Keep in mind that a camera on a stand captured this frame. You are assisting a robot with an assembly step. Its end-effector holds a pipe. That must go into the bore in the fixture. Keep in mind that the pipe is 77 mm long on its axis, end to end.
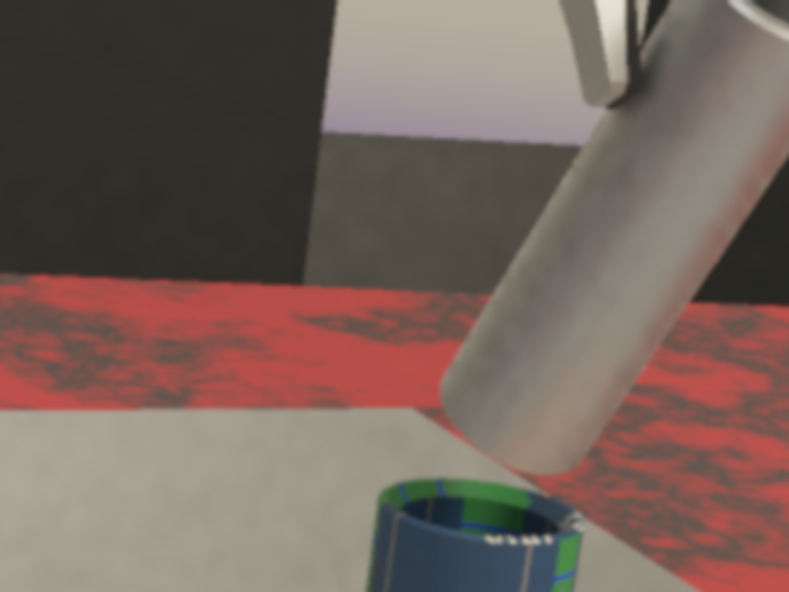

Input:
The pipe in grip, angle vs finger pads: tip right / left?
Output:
Left
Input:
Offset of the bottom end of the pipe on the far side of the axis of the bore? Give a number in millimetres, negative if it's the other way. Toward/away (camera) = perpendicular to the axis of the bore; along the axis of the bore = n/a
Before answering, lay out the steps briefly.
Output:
Tip at (513, 416), bore at (481, 507)
Gap along the axis ≈ 15.2 mm
Pushed straight in, it lands at (498, 516)
Its miss has a component of 6.4 px to the near side
Scale that way ≈ 1.92 px/mm
Offset = 6.4 / 1.92 = 3.3 mm
Answer: -3.3
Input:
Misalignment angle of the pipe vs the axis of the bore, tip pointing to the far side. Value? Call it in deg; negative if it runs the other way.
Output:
+23
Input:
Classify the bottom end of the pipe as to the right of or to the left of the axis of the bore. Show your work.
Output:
Tip at (513, 416), bore at (481, 507)
Gap along the axis ≈ 15.2 mm
Pushed straight in, it lands at (498, 516)
Its miss has a component of 18.6 px right
Scale that way ≈ 6.94 px/mm
Offset = 18.6 / 6.94 = 2.7 mm
Answer: Right
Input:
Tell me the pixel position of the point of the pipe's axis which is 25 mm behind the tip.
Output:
(595, 289)
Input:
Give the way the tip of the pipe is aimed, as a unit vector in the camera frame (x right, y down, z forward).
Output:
[-0.32, 0.65, 0.69]
